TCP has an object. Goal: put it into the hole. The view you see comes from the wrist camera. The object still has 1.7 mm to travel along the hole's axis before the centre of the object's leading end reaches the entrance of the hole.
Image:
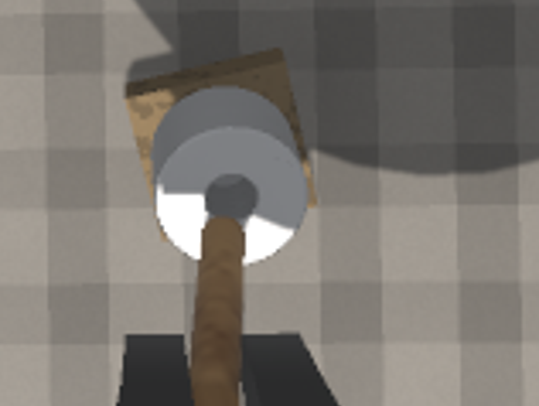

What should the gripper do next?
Tilt the object's tail end 6.3° right, pivoting on its tip. Shift the object 1.9 mm right and 4.0 mm to the near side. Then slide it straight in.
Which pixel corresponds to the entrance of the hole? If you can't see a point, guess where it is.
x=231, y=199
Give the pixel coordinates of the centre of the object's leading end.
x=223, y=235
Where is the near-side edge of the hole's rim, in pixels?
x=227, y=176
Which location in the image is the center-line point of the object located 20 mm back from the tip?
x=217, y=320
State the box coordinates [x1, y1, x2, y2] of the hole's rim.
[205, 175, 257, 222]
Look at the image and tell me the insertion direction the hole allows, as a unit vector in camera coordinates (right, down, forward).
[-0.02, -0.31, 0.95]
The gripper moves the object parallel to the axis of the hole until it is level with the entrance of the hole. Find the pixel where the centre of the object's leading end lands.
x=222, y=229
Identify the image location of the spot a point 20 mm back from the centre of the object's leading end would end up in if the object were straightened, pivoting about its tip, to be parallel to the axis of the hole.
x=237, y=321
